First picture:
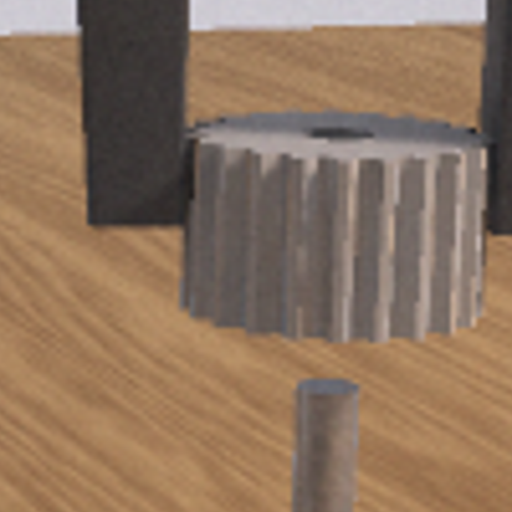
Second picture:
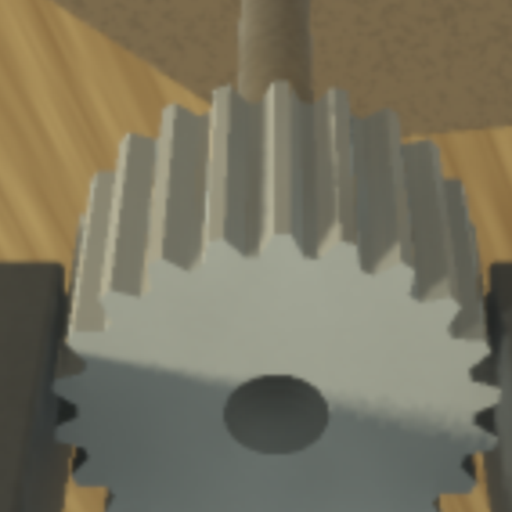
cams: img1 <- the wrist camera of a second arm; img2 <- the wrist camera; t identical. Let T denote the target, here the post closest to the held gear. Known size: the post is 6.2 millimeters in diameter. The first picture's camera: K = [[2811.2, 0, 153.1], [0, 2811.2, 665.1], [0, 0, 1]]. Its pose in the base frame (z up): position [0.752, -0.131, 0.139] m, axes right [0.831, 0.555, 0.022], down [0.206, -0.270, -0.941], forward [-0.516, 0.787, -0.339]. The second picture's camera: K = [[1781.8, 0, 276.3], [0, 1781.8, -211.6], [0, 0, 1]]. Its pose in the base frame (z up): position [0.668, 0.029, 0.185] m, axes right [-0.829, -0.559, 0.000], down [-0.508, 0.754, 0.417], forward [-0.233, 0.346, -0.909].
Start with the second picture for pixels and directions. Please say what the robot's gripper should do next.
It's lined up and straight, so slide it straight on.
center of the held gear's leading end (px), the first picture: (330, 308)
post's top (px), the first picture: (327, 386)
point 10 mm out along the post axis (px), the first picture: (332, 284)
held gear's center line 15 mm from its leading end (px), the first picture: (337, 151)
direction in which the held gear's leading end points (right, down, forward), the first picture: [-0.02, 0.94, 0.34]
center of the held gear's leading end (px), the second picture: (276, 247)
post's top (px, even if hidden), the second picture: (275, 183)
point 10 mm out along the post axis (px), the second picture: (275, 269)
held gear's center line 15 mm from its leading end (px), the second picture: (276, 397)
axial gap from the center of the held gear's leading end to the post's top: 0.008 m
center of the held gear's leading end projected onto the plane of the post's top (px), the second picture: (276, 183)
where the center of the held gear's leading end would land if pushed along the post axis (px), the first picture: (326, 386)
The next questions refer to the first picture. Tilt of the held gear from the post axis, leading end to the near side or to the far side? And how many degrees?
0°
